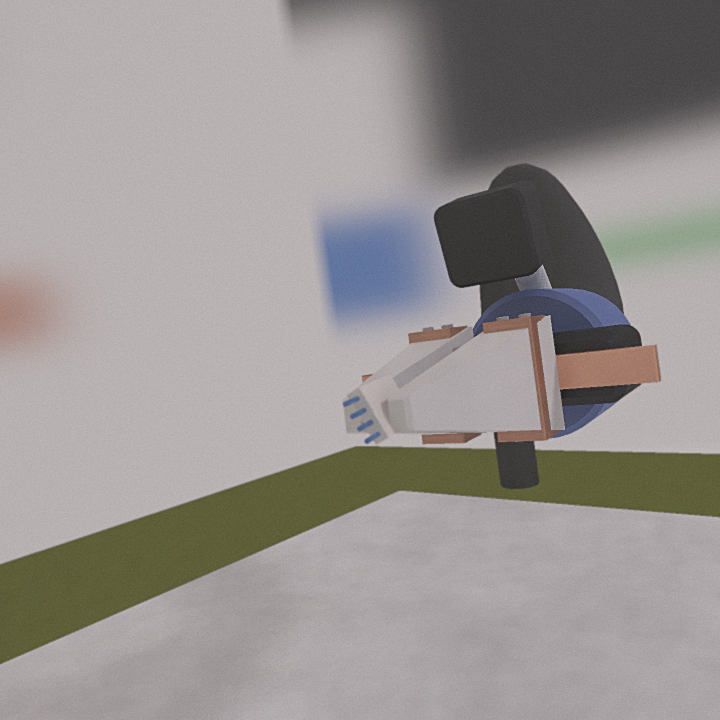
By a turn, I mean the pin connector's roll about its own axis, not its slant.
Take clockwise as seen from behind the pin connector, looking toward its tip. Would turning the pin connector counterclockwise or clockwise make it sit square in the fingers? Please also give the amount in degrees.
counterclockwise, 23.2 degrees

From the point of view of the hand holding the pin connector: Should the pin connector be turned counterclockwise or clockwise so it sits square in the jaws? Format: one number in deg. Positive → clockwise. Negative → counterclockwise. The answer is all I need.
-23.2

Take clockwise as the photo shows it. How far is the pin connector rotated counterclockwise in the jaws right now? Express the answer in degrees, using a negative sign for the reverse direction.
23.2

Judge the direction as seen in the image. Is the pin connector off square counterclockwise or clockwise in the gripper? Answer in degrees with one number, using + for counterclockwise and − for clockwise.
23.2
